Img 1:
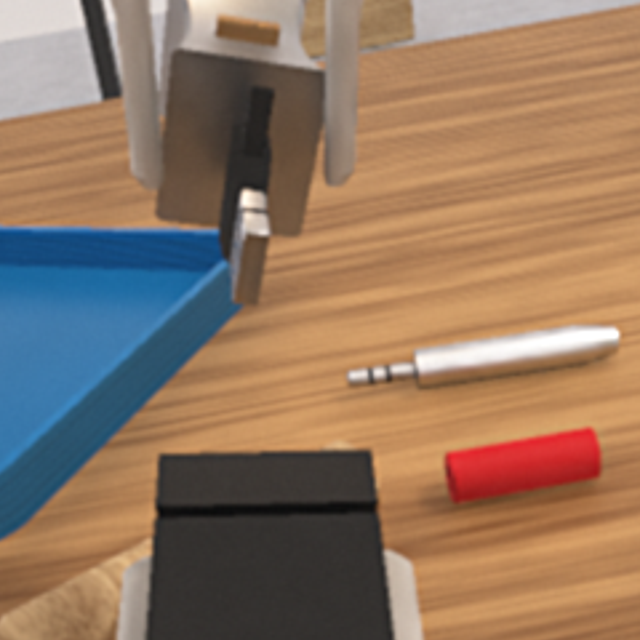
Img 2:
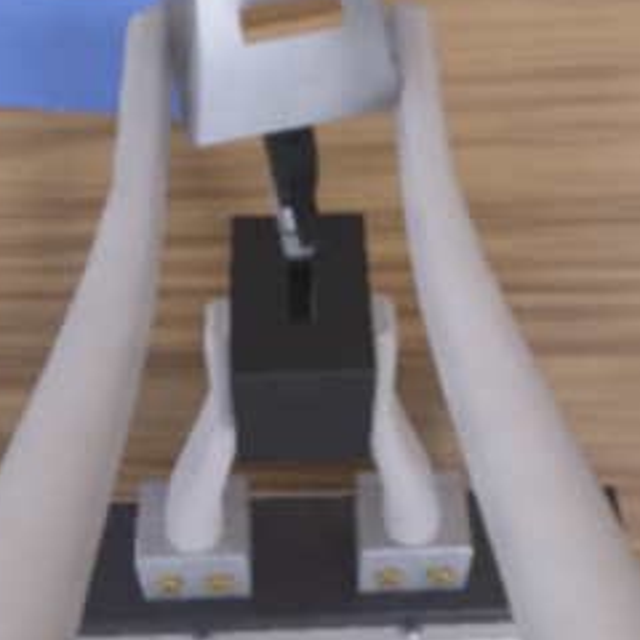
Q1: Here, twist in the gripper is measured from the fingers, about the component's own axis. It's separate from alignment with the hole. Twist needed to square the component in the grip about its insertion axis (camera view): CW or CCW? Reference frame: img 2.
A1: CW

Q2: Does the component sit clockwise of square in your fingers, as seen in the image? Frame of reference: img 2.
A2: No

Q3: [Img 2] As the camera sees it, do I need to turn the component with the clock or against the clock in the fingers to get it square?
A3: with

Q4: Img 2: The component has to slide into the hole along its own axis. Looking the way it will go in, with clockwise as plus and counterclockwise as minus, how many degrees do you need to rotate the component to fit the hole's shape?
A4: +10°

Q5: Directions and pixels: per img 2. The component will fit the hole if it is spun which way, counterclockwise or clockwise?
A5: clockwise

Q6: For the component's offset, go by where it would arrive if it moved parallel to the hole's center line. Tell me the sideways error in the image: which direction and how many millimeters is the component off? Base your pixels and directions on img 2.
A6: Left, 0.7 mm

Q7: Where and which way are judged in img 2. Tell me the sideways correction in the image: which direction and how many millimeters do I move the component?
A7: Right, 0.7 mm

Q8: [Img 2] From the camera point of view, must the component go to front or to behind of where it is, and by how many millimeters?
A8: To behind, 10.0 mm

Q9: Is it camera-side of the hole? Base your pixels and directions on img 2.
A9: Yes.

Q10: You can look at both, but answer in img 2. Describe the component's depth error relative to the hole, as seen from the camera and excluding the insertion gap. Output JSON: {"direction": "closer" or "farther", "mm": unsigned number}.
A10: {"direction": "closer", "mm": 10.0}

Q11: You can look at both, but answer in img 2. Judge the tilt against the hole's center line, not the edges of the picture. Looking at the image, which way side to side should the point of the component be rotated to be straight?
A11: Left

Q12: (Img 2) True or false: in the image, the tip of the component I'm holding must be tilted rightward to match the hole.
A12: False

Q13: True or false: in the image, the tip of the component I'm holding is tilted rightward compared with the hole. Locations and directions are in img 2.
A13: True
